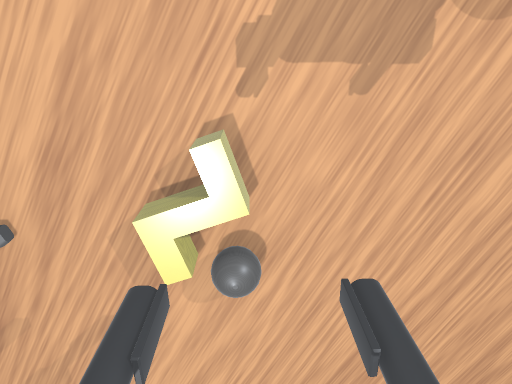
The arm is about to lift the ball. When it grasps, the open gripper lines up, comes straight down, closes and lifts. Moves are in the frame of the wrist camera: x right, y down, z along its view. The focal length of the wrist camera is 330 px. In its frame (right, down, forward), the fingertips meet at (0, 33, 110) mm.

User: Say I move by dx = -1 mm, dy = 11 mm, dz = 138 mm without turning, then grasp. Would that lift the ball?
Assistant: No

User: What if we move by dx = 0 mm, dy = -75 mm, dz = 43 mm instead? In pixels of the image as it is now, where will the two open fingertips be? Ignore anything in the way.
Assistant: (193, 104) and (316, 101)

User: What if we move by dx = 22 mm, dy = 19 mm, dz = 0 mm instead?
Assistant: (236, 350) and (407, 344)

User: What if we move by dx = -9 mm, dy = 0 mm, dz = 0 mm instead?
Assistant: (142, 294) and (314, 289)
